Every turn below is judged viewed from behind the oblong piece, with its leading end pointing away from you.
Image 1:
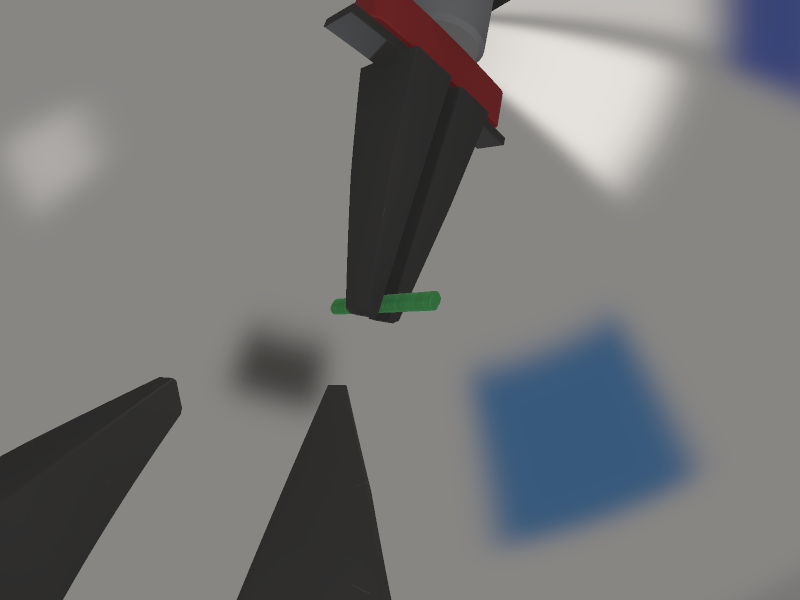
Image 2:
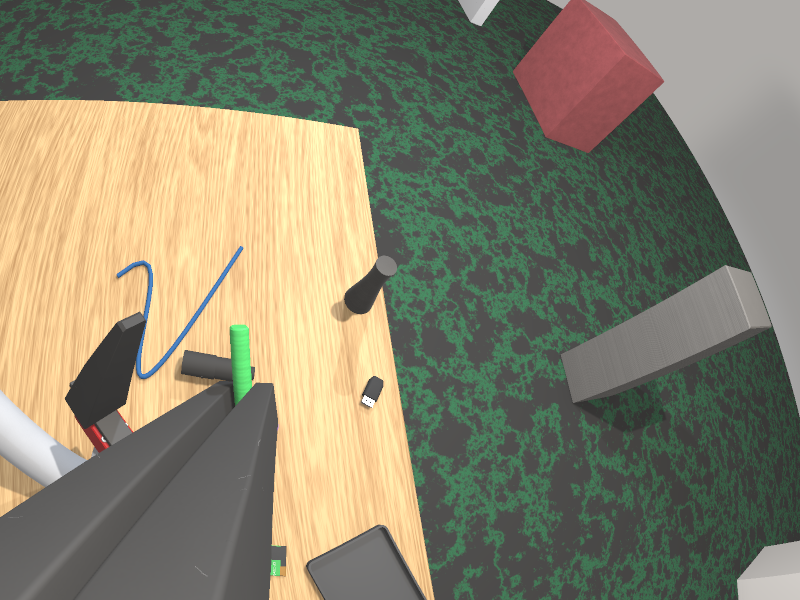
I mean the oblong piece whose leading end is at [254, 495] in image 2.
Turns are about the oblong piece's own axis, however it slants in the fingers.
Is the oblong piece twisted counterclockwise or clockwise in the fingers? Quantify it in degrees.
counterclockwise, 28 deg
